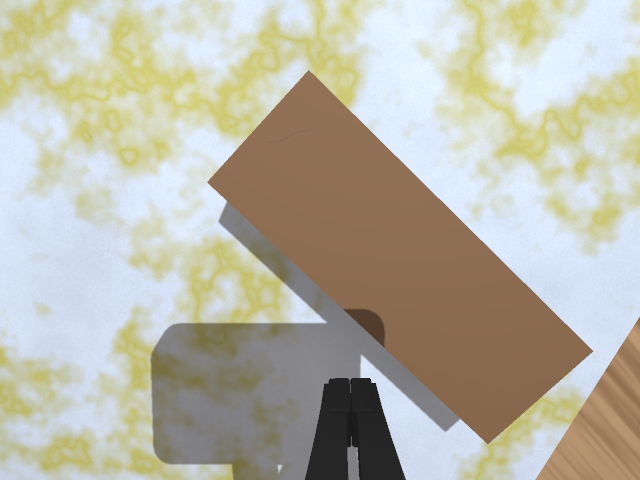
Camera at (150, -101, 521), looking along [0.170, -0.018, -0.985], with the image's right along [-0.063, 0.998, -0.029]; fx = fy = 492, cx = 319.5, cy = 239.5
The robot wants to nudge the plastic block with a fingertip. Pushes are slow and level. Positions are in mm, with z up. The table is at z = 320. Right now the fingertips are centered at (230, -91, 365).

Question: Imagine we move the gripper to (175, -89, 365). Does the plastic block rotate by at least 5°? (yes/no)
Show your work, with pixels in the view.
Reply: The push goes from (350, 395) to (367, 235).
In the view, it goes mostly up.
The center of mass is at (394, 253). Projected to the push's height, it's at (401, 265).
The push's line passes left of the center of mass.
Pushing up, left of the center of mass, turns it clockwise.
Answer: yes

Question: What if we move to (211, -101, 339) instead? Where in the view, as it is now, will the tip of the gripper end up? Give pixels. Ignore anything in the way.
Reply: (325, 316)

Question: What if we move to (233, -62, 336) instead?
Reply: (419, 373)
